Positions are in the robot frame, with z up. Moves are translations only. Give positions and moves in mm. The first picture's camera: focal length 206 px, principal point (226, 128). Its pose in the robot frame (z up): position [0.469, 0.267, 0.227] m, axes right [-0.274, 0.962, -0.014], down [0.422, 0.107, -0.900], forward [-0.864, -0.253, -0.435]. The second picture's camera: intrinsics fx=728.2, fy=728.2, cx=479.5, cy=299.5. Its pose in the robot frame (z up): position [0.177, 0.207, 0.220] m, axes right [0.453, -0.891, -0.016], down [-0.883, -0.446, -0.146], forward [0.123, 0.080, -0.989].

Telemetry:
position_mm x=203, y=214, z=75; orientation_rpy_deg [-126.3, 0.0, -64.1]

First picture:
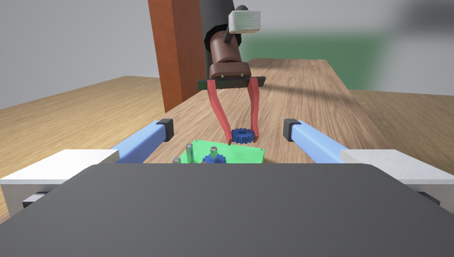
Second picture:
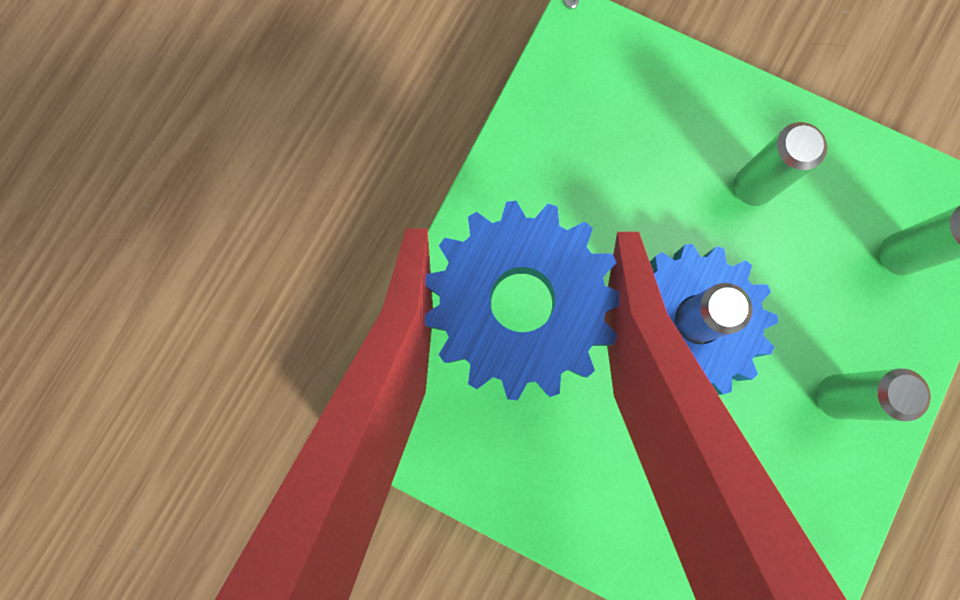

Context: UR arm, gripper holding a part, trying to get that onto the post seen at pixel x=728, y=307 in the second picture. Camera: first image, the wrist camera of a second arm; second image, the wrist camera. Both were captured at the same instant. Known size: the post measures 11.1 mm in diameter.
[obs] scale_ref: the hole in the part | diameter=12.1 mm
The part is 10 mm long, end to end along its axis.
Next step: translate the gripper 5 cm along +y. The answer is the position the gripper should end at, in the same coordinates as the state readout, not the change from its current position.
x=203, y=264, z=75
